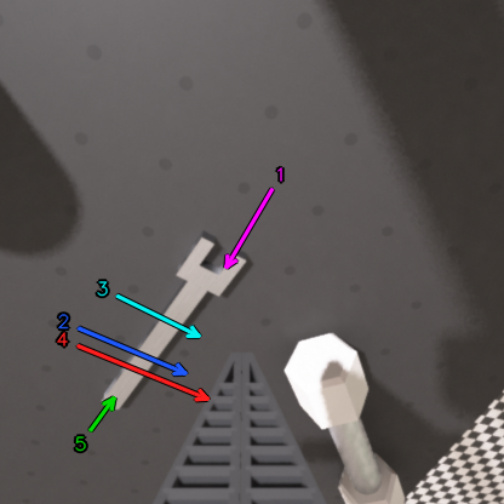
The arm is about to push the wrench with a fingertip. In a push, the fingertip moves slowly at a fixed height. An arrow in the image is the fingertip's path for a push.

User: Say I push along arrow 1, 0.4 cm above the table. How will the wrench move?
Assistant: It slides along with almost no turn.
